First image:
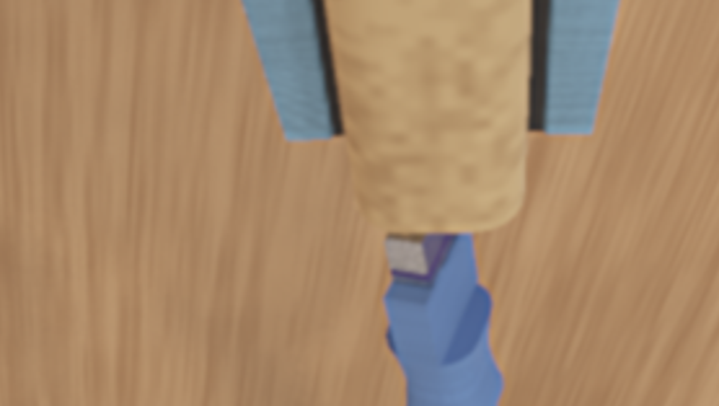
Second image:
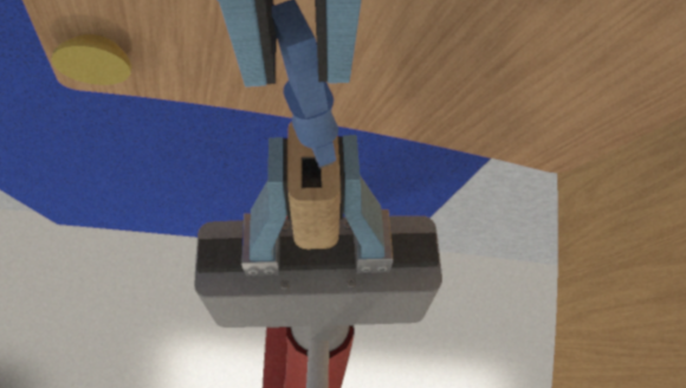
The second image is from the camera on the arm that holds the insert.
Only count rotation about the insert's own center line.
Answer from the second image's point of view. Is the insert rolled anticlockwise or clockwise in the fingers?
Anticlockwise
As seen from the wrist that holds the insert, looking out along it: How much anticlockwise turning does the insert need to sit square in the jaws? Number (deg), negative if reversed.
-19
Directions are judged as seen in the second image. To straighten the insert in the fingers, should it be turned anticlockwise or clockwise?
Clockwise
